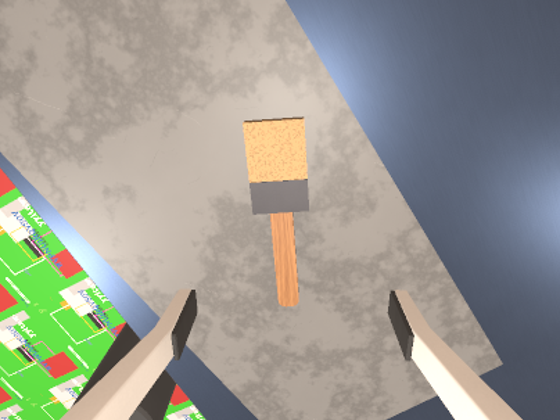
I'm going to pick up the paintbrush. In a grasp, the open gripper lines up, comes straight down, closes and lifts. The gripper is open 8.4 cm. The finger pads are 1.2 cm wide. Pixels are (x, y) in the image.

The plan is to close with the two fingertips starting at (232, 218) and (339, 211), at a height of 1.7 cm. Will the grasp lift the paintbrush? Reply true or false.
false
